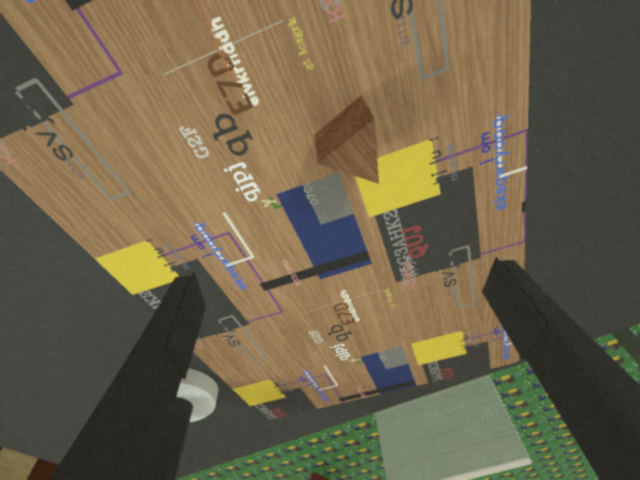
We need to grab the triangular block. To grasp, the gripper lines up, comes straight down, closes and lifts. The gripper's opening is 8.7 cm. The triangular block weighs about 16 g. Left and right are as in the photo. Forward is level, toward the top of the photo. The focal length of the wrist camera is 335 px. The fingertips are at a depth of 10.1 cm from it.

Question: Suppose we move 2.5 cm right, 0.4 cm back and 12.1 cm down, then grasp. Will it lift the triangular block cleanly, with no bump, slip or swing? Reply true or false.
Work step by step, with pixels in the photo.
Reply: Open fingertips: (292, 144) and (436, 138)
Their height above the table: 2.0 cm
Way in: clear.
The fingers overlap it by 2.4 cm from their tips.
Width at the pads: 3.3 cm
Once gripped, the pads press on it about 5° from head-on.
Weight: about 16 g
Center of mass: (351, 141), 0.5 cm horizontally from the middle of where it's gripped
The pads can hold that.
Answer: true
